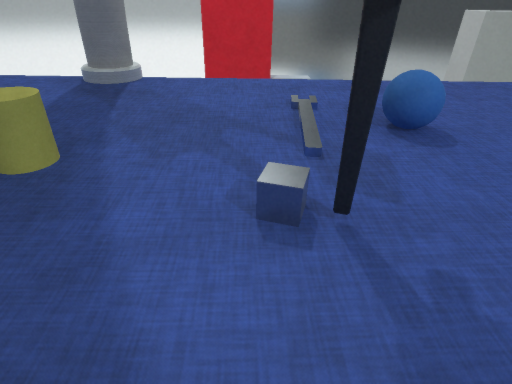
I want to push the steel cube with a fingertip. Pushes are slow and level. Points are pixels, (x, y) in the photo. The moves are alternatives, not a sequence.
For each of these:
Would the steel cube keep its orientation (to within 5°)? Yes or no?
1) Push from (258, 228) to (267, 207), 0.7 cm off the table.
No
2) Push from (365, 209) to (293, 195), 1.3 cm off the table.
Yes
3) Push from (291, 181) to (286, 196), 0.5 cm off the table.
Yes
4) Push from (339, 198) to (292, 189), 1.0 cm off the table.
No
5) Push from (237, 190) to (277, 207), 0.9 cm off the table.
No
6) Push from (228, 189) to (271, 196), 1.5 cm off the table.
No
